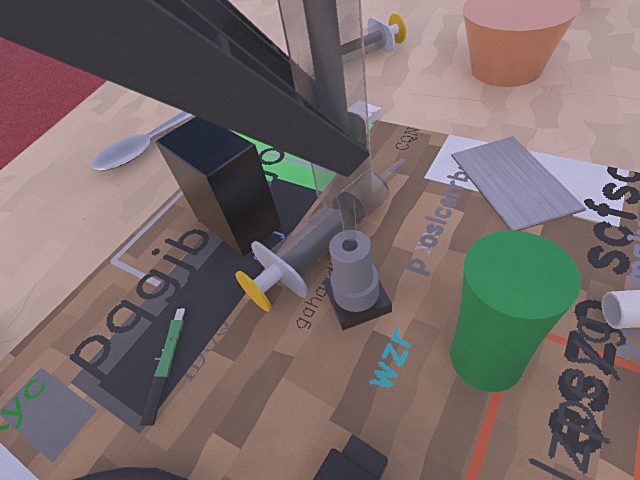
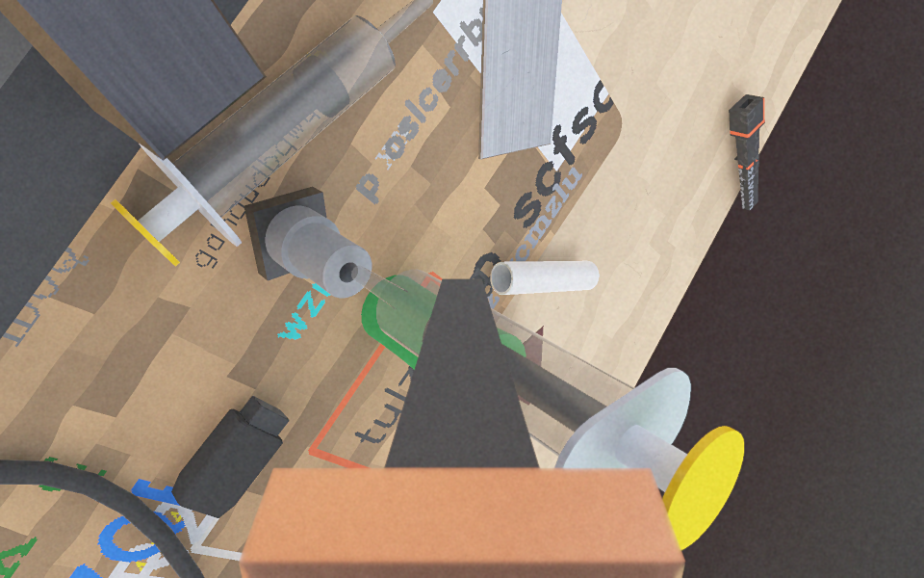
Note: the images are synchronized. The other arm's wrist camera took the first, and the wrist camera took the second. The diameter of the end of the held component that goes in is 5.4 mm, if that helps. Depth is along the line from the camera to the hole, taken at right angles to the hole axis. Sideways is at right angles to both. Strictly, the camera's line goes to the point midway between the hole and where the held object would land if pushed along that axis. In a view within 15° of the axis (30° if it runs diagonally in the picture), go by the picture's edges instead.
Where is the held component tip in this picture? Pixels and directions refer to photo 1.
[350, 236]

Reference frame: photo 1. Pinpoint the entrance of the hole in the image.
[349, 245]

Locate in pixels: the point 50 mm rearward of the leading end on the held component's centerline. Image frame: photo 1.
[334, 114]

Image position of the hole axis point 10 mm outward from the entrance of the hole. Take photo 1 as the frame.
[347, 226]

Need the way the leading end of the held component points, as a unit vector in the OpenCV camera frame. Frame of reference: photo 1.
[0.14, 0.65, 0.75]

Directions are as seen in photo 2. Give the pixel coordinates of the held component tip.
[358, 273]

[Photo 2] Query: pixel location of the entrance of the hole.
[348, 272]

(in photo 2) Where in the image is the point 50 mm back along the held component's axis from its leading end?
[480, 349]

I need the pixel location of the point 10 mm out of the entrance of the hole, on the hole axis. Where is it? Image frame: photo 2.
[368, 285]

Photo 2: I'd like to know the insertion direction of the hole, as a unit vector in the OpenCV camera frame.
[-0.63, -0.36, 0.69]

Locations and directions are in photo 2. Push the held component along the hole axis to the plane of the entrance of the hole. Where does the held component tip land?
[351, 268]

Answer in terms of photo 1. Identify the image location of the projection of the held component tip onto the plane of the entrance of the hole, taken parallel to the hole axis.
[351, 242]

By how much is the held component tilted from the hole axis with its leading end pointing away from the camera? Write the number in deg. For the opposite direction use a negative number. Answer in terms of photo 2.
1

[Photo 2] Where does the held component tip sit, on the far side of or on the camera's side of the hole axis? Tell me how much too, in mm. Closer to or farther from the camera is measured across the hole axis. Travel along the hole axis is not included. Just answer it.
0 mm

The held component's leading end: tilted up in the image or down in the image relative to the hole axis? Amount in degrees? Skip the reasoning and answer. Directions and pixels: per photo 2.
Down, 1°

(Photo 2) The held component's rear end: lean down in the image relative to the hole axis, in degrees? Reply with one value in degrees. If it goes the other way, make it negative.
-1

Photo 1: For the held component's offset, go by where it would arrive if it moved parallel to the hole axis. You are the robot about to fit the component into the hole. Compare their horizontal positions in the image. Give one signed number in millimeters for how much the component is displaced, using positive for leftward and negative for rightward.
-1 mm
